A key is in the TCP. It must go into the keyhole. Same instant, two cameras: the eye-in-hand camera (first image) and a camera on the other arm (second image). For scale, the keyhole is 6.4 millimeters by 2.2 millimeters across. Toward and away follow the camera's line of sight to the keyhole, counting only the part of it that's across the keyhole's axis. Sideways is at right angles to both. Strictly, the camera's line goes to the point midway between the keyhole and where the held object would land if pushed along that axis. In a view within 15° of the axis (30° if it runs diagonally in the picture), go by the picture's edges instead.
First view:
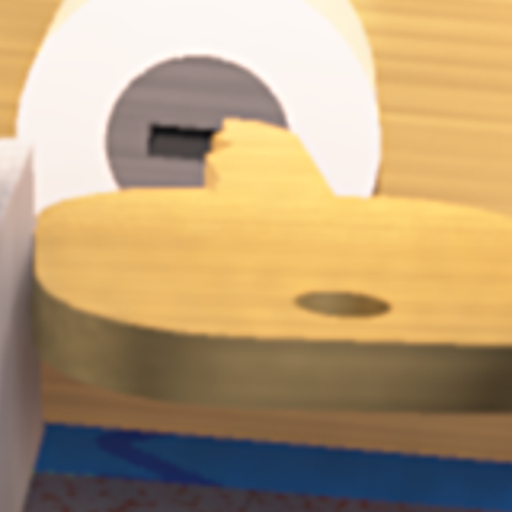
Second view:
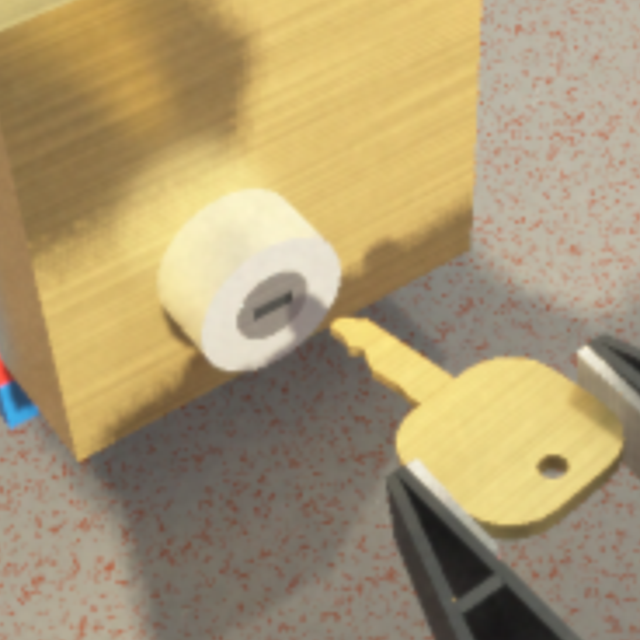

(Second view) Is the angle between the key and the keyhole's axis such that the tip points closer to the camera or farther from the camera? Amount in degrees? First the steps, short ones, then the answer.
If it were straight, the key would be seen about 56° from end-on
It's seen about 53° from end-on
Its tail end leans 56 - 53 = 3° closer to the camera, so its tip points farther from the camera
Final answer: Farther, 3 deg
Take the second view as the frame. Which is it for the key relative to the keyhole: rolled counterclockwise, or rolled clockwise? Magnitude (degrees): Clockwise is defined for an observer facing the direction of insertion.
Counterclockwise, 1 deg
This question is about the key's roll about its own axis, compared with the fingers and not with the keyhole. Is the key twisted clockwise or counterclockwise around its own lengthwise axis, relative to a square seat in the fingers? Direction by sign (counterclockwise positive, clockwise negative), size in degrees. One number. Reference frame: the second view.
-4
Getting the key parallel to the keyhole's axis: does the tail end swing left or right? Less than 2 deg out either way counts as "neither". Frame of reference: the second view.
Left
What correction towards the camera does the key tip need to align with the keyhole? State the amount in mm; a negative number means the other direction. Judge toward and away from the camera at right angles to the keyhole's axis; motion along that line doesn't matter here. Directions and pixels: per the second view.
-3.3
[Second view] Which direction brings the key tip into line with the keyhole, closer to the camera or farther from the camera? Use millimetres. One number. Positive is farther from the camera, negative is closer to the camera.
3.3
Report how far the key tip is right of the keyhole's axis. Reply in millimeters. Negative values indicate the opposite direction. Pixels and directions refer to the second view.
4.4
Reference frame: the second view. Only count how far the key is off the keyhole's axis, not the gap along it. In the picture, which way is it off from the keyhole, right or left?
right
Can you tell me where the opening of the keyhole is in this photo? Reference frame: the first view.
(198, 143)
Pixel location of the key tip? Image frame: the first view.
(237, 136)
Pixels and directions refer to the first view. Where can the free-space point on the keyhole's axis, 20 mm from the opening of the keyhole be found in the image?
(178, 260)
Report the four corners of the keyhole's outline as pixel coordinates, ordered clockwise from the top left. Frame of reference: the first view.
(149, 122), (249, 131), (246, 164), (146, 155)
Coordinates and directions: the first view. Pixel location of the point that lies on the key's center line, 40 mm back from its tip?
(341, 340)
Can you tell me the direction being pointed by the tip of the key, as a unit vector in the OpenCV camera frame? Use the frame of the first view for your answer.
[-0.14, -0.13, 0.98]
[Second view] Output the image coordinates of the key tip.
(336, 326)
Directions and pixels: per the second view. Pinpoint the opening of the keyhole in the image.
(272, 305)
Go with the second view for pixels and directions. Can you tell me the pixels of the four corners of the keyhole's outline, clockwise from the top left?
(252, 310), (291, 290), (292, 300), (253, 321)
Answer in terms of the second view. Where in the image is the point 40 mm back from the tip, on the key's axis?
(555, 475)
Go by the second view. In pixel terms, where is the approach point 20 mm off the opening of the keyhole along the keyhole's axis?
(354, 394)
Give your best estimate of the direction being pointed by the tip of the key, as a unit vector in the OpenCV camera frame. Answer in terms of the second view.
[-0.68, -0.44, 0.58]
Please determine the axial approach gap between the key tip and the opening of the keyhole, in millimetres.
12.2 mm
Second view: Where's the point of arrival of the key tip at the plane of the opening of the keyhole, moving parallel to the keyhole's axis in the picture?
(286, 273)
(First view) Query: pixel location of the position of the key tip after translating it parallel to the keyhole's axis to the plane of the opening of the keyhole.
(244, 75)
